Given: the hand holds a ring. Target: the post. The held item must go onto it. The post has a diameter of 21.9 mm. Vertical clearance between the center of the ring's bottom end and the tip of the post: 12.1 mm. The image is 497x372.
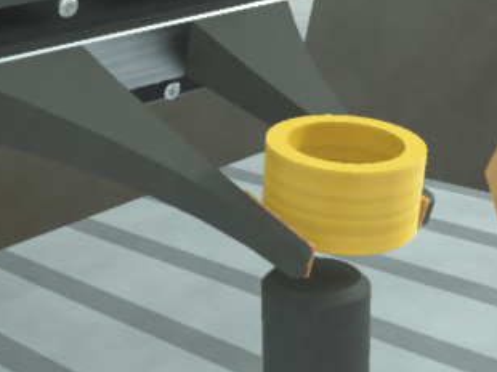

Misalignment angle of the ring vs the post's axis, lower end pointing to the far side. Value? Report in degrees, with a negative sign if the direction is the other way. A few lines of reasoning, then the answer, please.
Lower end at x=337, y=220
10 mm back along its center line: x=342, y=173
If it were straight, that would be at x=338, y=172
The difference has a component of 1.1 px to the near side
At about 1.67 px/mm, that's 1.1 / 1.67 = 0.7 mm
Its rear end leans asin(0.7 / 10) = 4° that way, so its lower end points to the far side
Final answer: 4
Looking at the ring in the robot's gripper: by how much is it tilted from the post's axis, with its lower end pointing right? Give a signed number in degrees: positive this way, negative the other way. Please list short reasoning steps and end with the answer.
Lower end at x=337, y=220
10 mm back along its center line: x=342, y=173
If it were straight, that would be at x=338, y=172
The difference has a component of 4.2 px right
At about 5.28 px/mm, that's 4.2 / 5.28 = 0.8 mm
Its rear end leans asin(0.8 / 10) = 5° that way, so its lower end points left
Final answer: -5
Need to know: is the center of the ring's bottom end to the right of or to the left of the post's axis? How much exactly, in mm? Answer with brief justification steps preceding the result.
Lower end at x=337, y=220, post at x=315, y=274
Gap along the axis ≈ 12.1 mm
Pushed straight on, it lands at x=337, y=277
Its miss has a component of 22.3 px right
Scale that way ≈ 5.06 px/mm
Offset = 22.3 / 5.06 = 4.4 mm
Final answer: 4.4 mm right
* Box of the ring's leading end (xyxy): [261, 189, 416, 256]
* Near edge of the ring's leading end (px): x=338, y=255
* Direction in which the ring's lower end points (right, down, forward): [-0.01, 0.92, 0.38]
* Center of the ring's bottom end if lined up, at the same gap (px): x=315, y=218
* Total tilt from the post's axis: 6 degrees
